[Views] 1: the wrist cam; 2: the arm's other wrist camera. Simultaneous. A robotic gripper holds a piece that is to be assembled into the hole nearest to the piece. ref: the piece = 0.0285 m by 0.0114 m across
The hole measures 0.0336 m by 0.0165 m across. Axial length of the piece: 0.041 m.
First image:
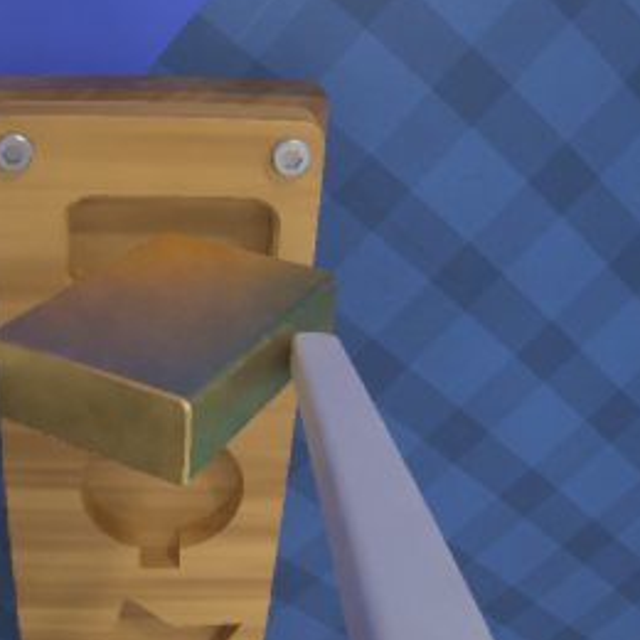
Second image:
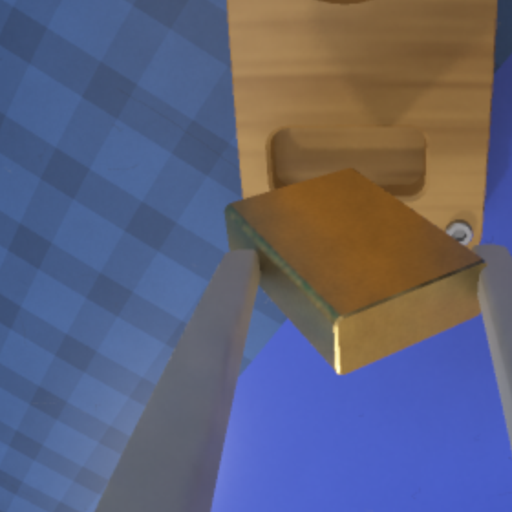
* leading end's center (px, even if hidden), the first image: (245, 285)
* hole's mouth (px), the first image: (170, 248)
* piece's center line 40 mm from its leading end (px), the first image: (82, 406)
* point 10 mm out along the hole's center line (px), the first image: (171, 275)
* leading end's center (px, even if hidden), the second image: (292, 209)
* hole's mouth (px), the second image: (348, 164)
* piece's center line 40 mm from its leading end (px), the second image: (413, 314)
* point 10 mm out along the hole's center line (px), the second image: (347, 183)
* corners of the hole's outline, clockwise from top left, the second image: (268, 130), (427, 128), (425, 198), (273, 199)
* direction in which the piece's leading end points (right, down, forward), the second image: [-0.54, -0.47, 0.70]
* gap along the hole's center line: 17.2 mm
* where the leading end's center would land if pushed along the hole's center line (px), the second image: (300, 174)
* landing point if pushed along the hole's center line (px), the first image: (235, 237)
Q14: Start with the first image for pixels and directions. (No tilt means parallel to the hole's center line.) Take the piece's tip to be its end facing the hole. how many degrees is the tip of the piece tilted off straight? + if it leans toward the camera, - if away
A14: -8°
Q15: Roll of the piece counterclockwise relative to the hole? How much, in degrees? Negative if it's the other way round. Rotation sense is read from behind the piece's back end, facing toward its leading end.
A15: +1
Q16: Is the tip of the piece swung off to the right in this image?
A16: Yes.
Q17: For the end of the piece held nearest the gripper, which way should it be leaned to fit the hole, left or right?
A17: right
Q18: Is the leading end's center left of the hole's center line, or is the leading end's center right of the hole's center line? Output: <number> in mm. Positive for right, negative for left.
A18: +10.7
